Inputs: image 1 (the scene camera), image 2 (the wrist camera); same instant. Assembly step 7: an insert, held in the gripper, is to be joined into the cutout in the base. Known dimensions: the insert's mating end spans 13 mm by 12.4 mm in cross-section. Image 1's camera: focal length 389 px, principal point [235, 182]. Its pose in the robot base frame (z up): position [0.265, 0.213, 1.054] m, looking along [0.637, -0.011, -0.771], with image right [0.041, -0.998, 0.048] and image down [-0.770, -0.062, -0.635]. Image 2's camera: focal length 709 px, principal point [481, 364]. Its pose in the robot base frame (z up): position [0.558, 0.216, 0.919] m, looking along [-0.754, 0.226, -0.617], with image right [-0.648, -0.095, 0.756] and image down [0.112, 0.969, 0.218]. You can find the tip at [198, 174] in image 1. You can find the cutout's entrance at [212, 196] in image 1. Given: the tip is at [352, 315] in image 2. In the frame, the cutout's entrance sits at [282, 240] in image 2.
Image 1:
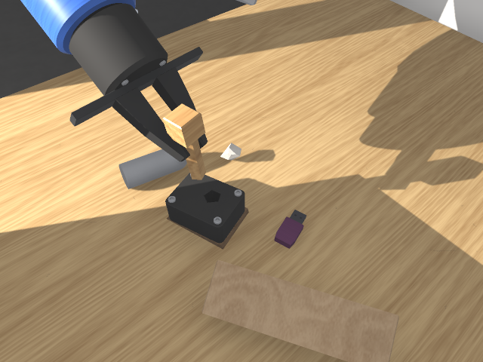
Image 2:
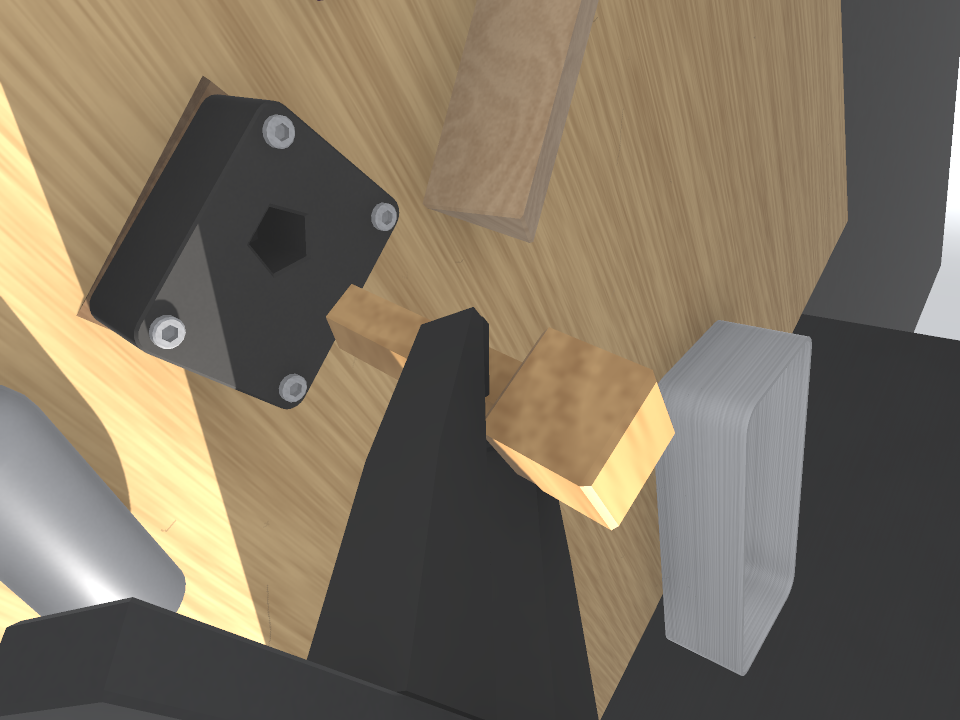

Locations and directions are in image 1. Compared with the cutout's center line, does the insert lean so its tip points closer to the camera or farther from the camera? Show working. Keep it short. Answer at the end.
If it were straight, the insert would be seen about 44° from end-on
It's seen about 41° from end-on
Its tail end leans 44 - 41 = 3° closer to the camera, so its tip points farther from the camera
Answer: Farther
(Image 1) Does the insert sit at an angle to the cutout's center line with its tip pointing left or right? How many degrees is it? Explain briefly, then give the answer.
Tip at [198, 174]
50 mm back along its center line: [185, 129]
If it were straight, that would be at [191, 126]
The difference has a component of 6.0 px left
At about 1.41 px/mm, that's 6.0 / 1.41 = 4.3 mm
Its tail end leans asin(4.3 / 50) = 5° that way, so its tip points right
Answer: Right, 5°
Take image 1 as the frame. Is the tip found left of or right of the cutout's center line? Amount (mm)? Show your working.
Tip at [198, 174], cutout at [212, 196]
Gap along the axis ≈ 26.7 mm
Pushed straight in, it lands at [201, 195]
Its miss has a component of 11.2 px left
Scale that way ≈ 1.17 px/mm
Offset = 11.2 / 1.17 = 9.6 mm
Answer: Left, 9.6 mm
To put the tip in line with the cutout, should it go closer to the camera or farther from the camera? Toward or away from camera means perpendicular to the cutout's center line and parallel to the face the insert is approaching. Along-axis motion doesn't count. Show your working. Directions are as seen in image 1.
Image 1: tip at [198, 174], cutout at [212, 196]
Image 2: tip at [352, 315], cutout at [282, 240]
Let g be the gap along the axis, d the offset away from image 1's camera, and s the offset to the right in image 1
s ≈ -9.6 mm
In image 1 it looks 18.6 mm out along the axis: 0.64 g + 0.76 d + 0.02 s = 18.6
In image 2 it looks 16.5 mm out along the axis: 0.55 g - 0.76 d - 0.36 s = 16.5
Solving: g = 26.8 mm, d = 2.2 mm
Answer: Closer
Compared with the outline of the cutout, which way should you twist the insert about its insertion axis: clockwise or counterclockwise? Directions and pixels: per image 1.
Twist it counterclockwise.
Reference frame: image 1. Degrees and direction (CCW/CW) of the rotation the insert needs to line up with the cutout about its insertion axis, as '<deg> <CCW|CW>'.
11 CCW
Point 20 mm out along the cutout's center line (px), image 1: [210, 180]
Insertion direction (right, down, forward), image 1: [0.03, 0.67, 0.74]
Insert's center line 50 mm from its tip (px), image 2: [560, 419]
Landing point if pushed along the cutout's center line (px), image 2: [278, 285]
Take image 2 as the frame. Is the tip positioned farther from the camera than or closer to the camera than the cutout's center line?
Farther
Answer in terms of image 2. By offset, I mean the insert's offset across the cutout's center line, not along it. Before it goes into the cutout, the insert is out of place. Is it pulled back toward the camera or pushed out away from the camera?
Pushed out
